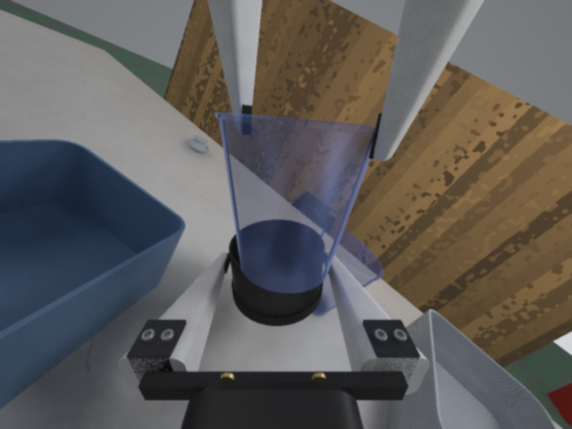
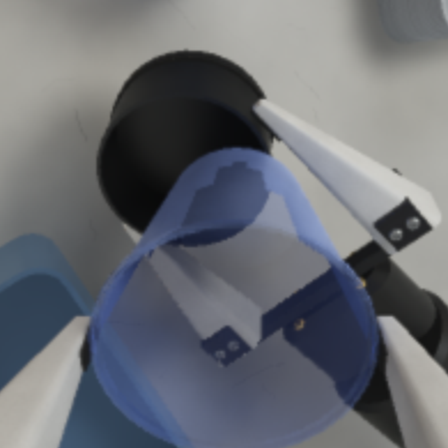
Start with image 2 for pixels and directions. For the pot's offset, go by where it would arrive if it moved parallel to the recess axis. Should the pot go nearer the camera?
Yes
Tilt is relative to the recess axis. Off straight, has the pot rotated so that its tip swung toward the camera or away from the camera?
Away from the camera
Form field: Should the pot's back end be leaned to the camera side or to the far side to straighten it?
The back end should be leaned 7° to the far side.
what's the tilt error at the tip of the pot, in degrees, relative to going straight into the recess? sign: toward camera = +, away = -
-7°
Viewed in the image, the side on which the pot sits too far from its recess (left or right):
Right
